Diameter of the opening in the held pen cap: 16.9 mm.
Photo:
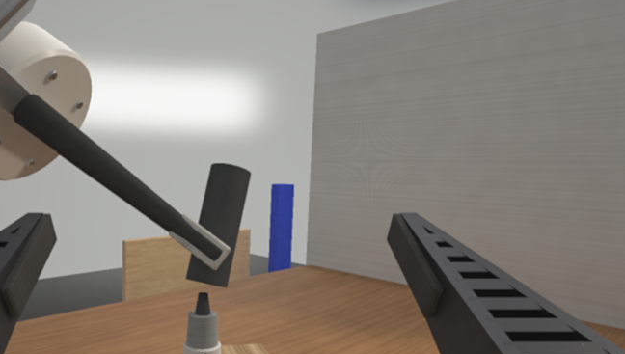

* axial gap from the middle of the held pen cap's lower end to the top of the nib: 5.9 mm
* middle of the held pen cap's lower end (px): [206, 283]
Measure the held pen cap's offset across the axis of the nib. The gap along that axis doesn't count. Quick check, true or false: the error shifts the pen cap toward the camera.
True
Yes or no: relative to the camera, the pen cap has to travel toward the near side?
No
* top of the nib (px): [203, 293]
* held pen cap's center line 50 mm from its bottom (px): [228, 183]
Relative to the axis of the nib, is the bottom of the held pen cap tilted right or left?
left
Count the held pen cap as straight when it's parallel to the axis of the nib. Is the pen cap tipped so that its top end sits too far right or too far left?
right
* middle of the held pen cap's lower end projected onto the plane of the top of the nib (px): [205, 295]
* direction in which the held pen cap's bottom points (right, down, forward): [-0.21, 0.97, -0.13]
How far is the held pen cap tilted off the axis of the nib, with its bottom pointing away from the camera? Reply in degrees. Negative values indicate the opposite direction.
-15
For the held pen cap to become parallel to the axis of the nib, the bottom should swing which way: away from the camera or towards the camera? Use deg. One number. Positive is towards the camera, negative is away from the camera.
-15
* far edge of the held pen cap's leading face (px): [205, 283]
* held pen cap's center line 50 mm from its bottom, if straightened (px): [208, 178]
